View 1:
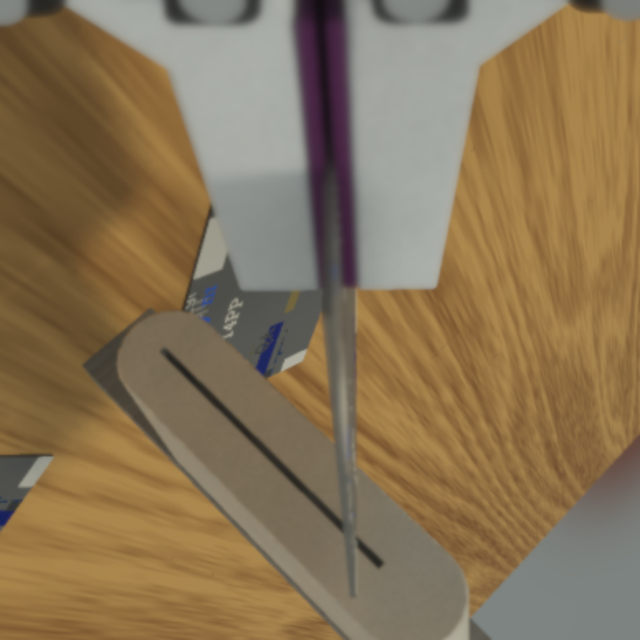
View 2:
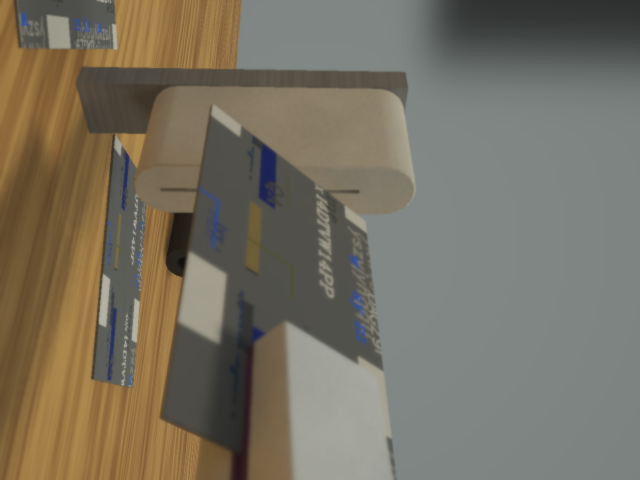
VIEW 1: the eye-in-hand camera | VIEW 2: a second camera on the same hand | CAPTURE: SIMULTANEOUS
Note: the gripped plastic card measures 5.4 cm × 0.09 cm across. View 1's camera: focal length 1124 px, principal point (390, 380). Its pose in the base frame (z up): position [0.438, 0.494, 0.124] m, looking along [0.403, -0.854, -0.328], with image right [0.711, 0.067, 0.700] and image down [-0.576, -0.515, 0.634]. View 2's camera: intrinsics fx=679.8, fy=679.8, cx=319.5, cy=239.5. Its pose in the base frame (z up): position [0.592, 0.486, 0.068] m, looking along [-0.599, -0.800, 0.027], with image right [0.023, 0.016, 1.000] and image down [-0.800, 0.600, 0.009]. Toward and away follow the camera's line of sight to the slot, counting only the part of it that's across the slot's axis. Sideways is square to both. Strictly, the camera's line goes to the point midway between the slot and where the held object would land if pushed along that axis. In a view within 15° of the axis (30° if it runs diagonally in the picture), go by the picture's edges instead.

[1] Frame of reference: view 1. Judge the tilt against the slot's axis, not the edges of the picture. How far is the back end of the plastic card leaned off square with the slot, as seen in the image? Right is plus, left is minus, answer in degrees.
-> 5°
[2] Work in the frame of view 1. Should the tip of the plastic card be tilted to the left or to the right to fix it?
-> The tip should be tilted to the right.
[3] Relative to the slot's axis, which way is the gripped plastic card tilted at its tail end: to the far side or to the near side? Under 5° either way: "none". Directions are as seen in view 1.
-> none
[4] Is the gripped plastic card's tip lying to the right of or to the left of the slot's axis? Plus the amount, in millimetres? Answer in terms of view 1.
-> Right, 14 mm
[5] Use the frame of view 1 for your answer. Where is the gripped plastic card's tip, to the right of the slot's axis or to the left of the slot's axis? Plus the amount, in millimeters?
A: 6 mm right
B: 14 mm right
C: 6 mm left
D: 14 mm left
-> B
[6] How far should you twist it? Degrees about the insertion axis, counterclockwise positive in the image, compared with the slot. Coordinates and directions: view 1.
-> +44
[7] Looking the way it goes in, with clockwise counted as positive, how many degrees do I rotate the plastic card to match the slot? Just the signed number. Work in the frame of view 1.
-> -44
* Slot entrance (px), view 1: (266, 452)
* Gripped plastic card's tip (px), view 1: (353, 434)
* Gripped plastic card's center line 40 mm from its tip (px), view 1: (345, 311)
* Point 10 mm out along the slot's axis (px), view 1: (256, 430)
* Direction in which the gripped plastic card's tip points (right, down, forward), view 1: [-0.01, 0.44, 0.90]
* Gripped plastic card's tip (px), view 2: (293, 167)
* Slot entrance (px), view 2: (260, 190)
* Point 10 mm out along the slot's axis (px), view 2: (258, 216)
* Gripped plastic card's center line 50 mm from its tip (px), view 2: (294, 314)
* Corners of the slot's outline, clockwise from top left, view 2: (163, 187), (356, 190), (355, 193), (164, 191)
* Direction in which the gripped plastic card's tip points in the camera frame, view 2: [-0.03, -0.68, 0.73]
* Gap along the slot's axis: 3 mm
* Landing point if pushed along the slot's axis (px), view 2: (294, 159)
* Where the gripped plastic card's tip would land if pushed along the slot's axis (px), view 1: (355, 441)
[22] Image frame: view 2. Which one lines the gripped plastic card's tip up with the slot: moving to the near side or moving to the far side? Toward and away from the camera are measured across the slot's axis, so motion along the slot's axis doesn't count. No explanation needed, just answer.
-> Far side
